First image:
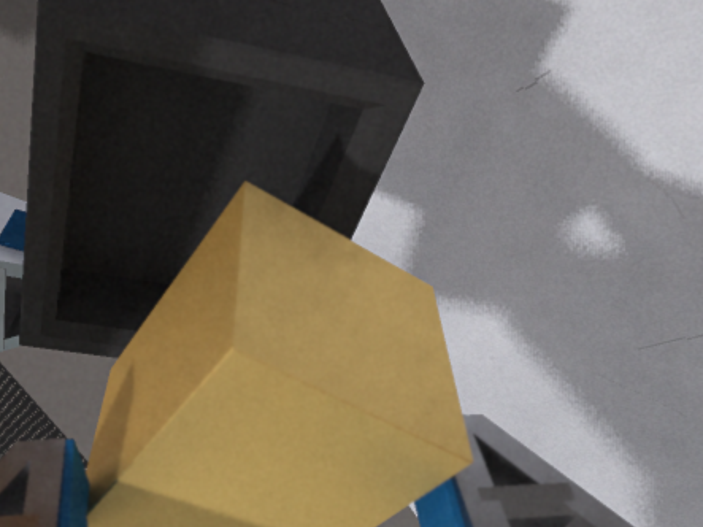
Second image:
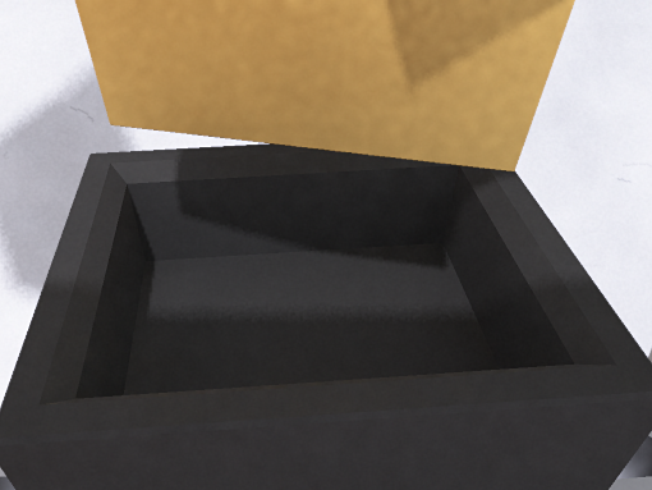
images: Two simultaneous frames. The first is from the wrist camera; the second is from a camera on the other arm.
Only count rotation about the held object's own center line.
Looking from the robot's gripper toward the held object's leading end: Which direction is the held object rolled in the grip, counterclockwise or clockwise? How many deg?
clockwise, 32°
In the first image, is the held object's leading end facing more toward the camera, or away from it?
away
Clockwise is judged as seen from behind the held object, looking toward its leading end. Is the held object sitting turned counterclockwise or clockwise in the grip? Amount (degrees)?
clockwise, 32°
